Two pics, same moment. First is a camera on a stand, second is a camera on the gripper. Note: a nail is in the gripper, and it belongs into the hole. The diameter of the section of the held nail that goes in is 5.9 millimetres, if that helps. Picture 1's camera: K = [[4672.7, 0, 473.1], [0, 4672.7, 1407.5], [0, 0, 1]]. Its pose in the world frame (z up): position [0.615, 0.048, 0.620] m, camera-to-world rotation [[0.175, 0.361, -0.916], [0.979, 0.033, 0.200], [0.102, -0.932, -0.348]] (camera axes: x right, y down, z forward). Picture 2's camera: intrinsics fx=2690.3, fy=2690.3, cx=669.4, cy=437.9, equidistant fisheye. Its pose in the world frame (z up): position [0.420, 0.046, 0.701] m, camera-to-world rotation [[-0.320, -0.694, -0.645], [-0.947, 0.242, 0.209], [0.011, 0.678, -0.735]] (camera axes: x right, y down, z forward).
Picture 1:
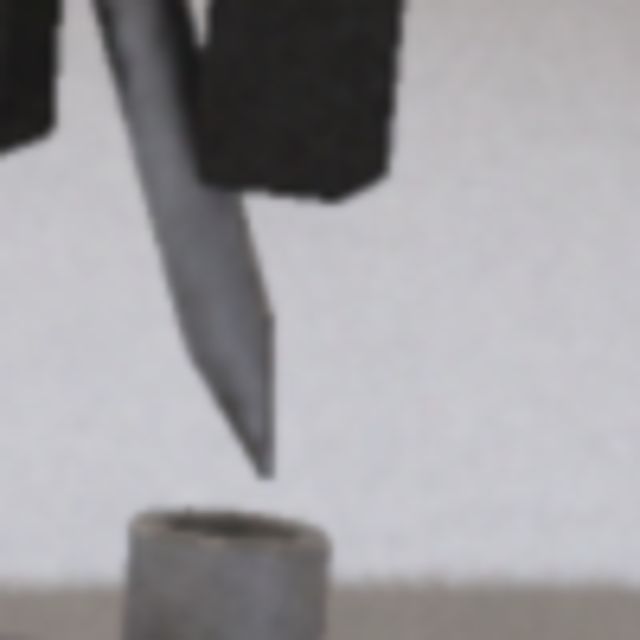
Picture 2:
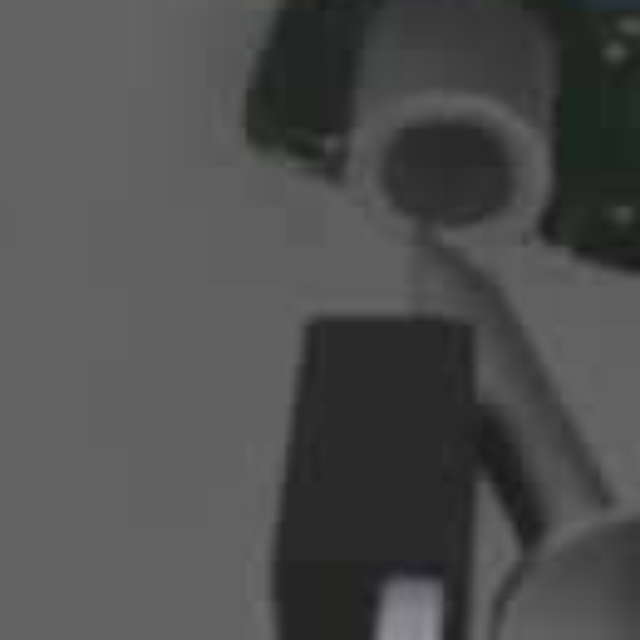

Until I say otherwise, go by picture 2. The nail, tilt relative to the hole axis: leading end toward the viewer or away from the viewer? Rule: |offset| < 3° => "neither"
away
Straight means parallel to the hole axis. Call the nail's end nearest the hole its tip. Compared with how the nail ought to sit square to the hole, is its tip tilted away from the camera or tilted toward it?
Away from the camera
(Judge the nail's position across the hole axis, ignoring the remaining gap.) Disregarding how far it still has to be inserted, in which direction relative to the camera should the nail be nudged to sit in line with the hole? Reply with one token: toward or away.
toward
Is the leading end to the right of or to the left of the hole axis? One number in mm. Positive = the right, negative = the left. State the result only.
-1.5
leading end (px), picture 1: (267,479)
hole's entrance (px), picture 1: (231,526)
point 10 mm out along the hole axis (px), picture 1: (245,362)
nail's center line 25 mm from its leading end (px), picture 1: (160,72)
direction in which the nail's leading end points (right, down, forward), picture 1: [0.25, 0.92, 0.31]
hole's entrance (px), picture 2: (446,180)
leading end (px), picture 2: (417,228)
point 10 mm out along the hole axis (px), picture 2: (437,282)
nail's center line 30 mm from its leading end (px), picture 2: (578,544)
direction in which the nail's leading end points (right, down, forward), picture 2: [-0.35, -0.62, 0.70]
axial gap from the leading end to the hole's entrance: 2.9 mm
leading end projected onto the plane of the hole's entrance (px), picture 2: (420,200)
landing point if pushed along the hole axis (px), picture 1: (263,525)
